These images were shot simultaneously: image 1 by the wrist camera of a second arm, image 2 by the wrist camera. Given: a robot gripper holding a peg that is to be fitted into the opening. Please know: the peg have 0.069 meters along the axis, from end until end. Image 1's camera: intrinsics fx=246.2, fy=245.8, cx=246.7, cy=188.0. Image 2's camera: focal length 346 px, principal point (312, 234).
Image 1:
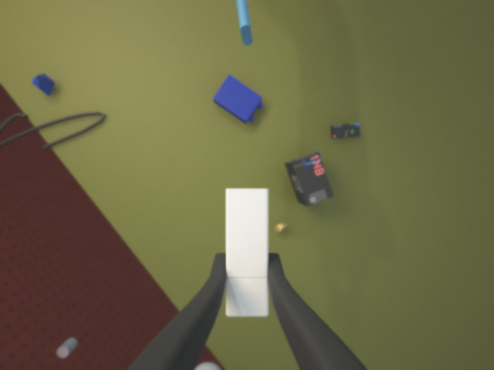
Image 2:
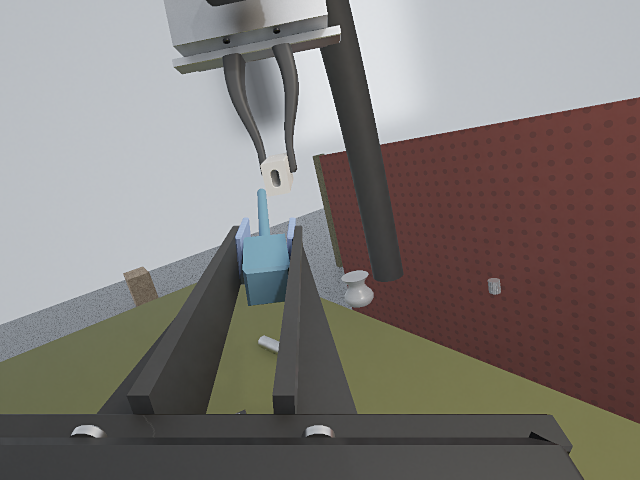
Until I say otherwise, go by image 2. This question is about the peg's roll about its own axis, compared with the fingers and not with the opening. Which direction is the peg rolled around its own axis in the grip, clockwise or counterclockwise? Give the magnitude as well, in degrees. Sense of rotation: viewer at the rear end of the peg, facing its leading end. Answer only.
Counterclockwise, 1 deg

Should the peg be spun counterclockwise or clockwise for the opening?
Counterclockwise

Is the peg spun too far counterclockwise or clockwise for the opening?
Clockwise

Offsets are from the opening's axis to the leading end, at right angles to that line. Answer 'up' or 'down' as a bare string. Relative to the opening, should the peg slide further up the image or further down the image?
down

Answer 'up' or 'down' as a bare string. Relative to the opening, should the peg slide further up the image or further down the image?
down

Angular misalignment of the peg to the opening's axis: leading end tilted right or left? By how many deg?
Left, 9 deg

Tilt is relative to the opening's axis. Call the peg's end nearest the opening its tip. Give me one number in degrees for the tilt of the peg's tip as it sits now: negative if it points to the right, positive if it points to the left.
+9°

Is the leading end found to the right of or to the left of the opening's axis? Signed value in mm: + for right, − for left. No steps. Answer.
-0.2

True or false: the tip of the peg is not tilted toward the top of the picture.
False

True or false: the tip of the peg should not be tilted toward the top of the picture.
True
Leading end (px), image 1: (246, 35)
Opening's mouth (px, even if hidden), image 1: (247, 189)
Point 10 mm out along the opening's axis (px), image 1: (247, 165)
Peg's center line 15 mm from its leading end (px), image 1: (242, 7)
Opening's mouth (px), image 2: (275, 178)
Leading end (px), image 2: (262, 198)
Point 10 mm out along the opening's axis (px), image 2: (274, 181)
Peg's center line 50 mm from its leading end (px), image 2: (266, 255)
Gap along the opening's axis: 63.7 mm
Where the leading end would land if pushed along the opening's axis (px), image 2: (275, 175)
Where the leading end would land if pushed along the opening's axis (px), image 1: (246, 189)
